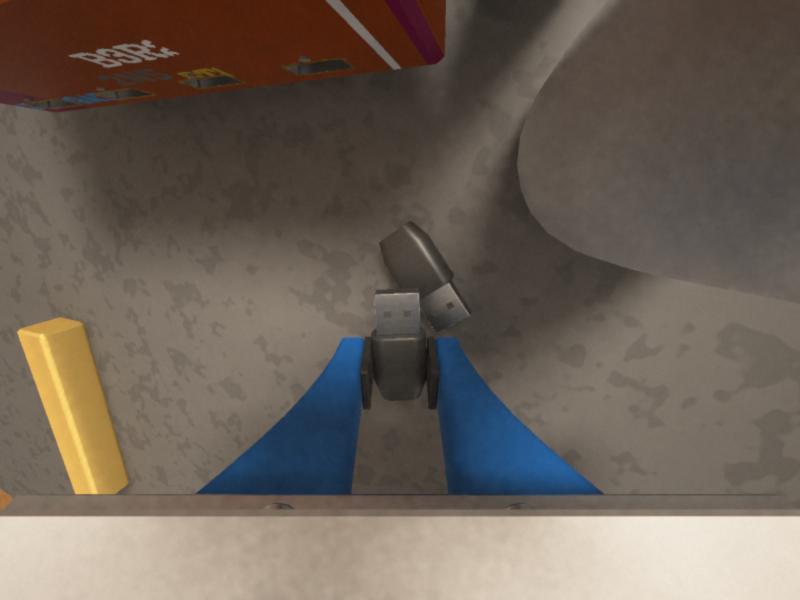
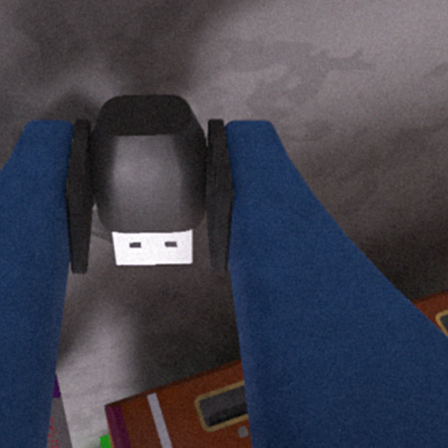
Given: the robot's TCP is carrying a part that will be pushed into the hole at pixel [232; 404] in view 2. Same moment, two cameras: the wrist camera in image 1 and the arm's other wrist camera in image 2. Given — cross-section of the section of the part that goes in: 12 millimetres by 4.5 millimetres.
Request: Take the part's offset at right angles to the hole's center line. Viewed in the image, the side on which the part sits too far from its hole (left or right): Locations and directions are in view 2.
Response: Left

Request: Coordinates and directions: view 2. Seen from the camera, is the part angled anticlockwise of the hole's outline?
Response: No

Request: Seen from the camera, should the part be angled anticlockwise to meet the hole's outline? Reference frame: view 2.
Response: Yes

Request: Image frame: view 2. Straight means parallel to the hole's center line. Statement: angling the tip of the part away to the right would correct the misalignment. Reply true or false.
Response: false

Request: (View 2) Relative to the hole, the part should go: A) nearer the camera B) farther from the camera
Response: A

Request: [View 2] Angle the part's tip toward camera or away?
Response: away

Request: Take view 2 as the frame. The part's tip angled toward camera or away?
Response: toward

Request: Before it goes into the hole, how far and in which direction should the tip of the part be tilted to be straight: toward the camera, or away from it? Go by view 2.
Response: 2° away from the camera
